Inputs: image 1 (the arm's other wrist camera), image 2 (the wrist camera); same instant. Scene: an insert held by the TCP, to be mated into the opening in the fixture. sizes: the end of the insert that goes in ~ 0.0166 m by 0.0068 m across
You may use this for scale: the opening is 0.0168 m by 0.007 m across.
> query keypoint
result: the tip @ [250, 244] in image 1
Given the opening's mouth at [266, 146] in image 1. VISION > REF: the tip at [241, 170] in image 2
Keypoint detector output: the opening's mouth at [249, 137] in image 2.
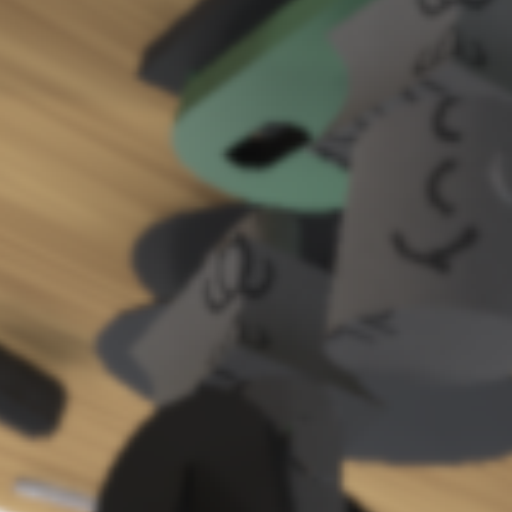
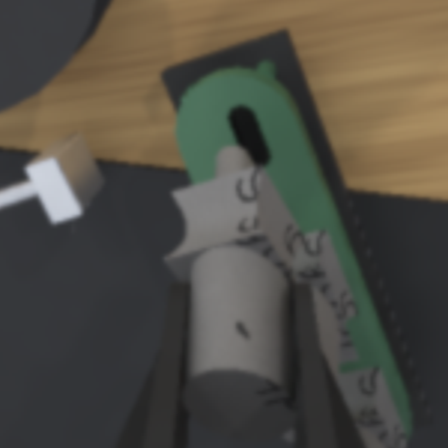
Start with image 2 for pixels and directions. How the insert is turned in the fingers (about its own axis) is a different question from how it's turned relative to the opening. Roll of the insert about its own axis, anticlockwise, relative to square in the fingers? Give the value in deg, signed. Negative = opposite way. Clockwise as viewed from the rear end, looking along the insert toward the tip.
23.6
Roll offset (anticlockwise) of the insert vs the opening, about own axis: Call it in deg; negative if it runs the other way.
0.7
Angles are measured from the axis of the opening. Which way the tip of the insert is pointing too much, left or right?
It points too much to the left.
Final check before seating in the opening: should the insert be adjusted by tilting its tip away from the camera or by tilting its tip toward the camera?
It should be adjusted by tilting its tip 16.1° away from the camera.
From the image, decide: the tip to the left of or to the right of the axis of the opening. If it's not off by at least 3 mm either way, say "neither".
neither
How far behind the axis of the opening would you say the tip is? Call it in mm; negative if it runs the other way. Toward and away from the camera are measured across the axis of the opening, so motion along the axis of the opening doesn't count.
0.9
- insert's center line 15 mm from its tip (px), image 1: [249, 340]
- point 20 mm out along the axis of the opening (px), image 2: [234, 176]
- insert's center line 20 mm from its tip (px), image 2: [241, 249]
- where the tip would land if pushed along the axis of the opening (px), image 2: [252, 142]
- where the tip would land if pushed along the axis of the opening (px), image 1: [270, 143]
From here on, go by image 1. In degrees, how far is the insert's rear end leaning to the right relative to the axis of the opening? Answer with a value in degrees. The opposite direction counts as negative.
8.3
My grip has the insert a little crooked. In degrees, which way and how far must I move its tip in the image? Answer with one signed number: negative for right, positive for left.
-8.3°
